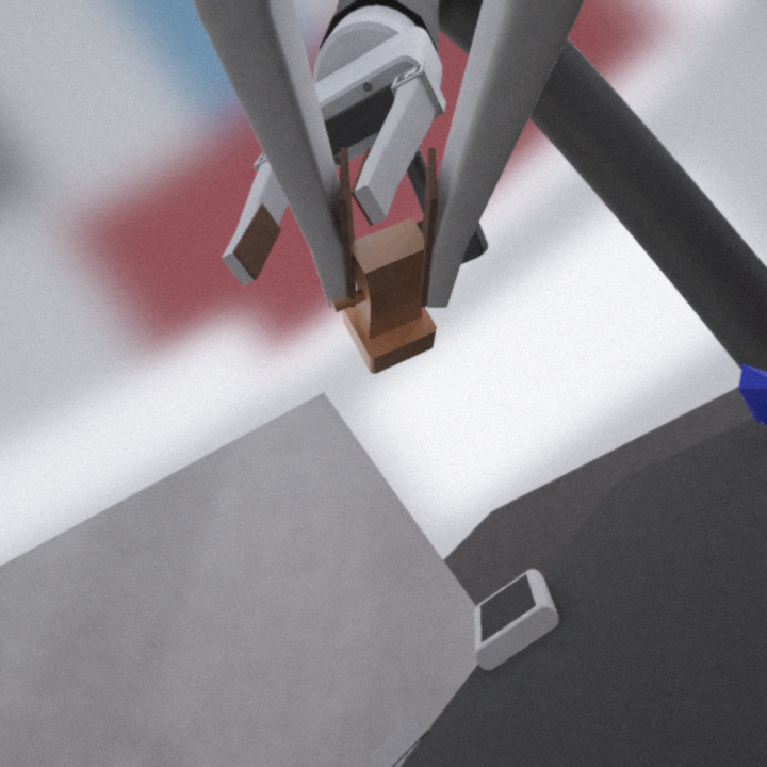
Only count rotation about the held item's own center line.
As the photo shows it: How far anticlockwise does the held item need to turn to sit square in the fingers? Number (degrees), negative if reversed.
-26
